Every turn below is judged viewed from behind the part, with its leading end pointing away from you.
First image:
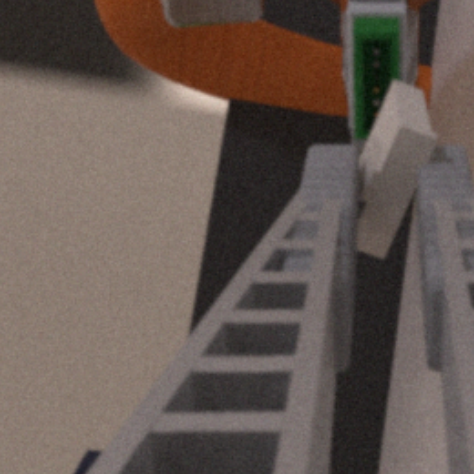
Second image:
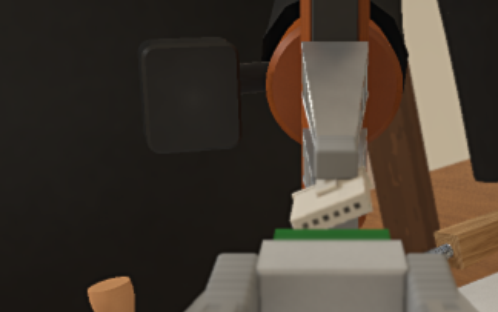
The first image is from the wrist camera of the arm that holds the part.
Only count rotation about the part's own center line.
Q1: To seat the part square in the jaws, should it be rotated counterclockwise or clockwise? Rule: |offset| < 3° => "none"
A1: counterclockwise

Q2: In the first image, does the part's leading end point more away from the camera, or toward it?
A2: away

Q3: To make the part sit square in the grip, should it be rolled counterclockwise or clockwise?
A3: counterclockwise
